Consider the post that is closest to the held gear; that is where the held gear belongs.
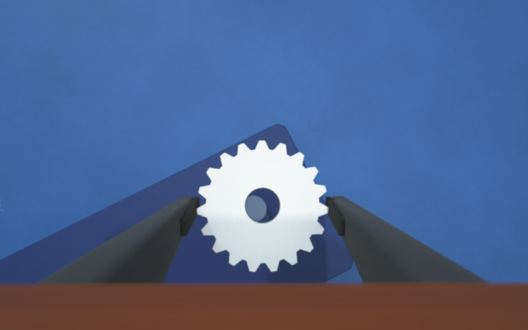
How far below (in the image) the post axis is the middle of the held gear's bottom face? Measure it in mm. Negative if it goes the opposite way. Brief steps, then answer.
Leading end at (262, 205), post at (253, 208)
Gap along the axis ≈ 1.7 mm
Pushed straight on, it lands at (262, 205)
Its miss has a component of 3.1 px up in the image
Scale that way ≈ 2.81 px/mm
Offset = 3.1 / 2.81 = 1.1 mm
So: -1.1
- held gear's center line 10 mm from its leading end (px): (262, 205)
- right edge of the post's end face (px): (266, 208)
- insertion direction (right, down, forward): [0.00, 0.11, 0.99]
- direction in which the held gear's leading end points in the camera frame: [0.00, 0.11, 0.99]
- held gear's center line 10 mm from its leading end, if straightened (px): (262, 205)
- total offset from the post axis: 3.5 mm
